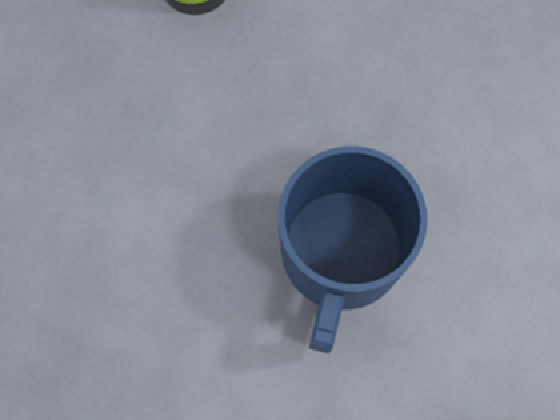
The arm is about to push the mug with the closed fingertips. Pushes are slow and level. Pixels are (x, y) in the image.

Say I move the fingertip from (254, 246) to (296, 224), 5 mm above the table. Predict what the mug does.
It slides, and turns clockwise by about 20° (seen from above).

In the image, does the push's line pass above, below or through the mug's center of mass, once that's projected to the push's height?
Above it

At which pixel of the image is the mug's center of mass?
(344, 246)

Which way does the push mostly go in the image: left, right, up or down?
right
